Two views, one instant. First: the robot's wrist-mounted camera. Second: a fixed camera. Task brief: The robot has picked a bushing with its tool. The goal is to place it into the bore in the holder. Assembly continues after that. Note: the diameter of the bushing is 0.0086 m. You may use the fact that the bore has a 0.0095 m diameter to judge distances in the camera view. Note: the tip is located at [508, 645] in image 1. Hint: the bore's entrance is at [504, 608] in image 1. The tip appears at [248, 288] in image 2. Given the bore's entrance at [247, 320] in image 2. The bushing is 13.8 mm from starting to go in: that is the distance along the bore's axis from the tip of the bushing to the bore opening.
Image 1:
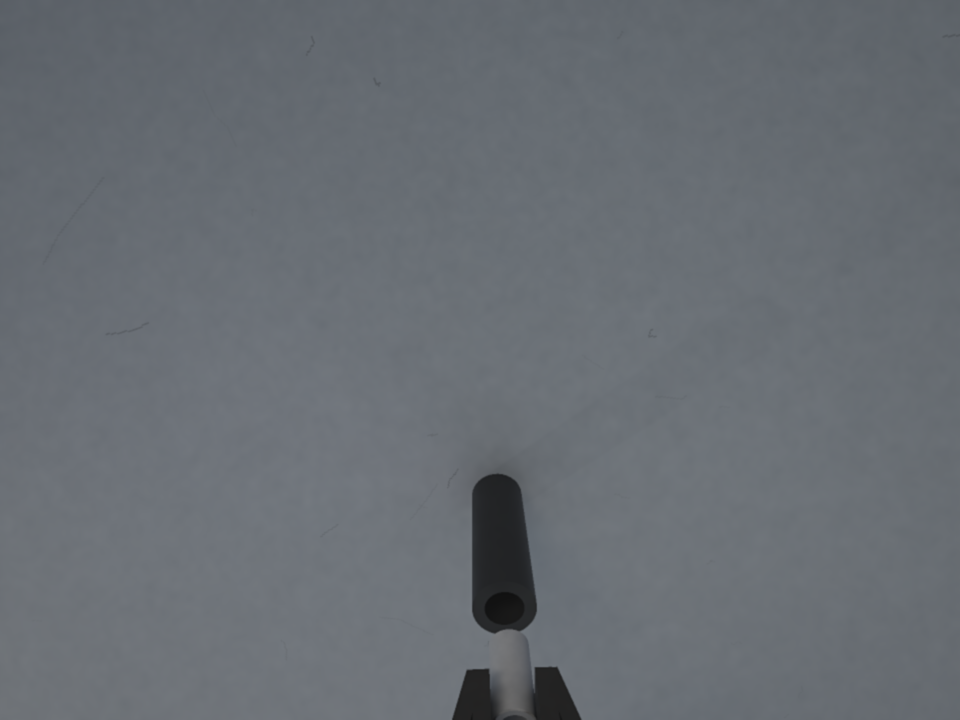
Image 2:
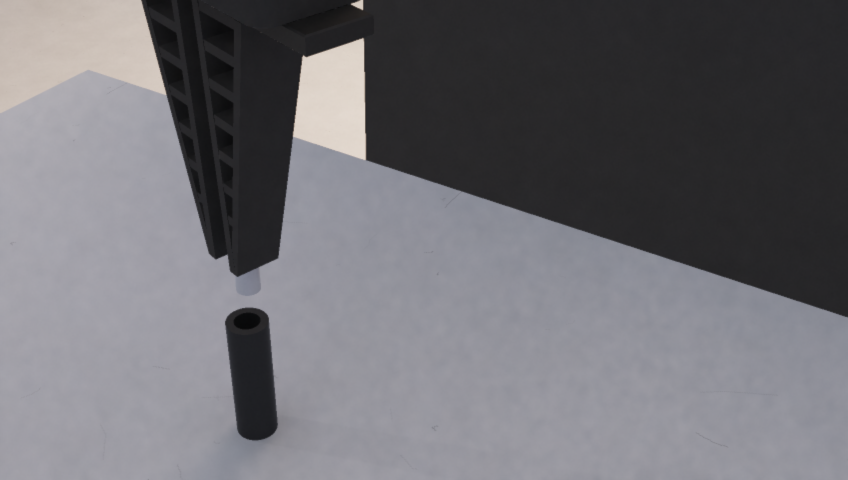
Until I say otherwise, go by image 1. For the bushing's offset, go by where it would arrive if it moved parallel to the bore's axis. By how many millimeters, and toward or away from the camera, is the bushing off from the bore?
2 mm toward the camera.
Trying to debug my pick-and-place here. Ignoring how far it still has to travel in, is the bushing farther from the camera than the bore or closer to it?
Closer
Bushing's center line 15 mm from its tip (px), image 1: [512, 702]
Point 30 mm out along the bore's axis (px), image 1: [511, 714]
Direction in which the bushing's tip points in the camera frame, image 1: [-0.01, -0.34, 0.94]
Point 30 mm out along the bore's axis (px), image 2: [240, 251]
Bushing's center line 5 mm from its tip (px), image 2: [247, 276]
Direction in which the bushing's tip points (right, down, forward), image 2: [-0.02, 0.82, 0.57]
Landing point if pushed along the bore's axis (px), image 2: [251, 319]
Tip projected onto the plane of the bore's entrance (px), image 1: [505, 602]
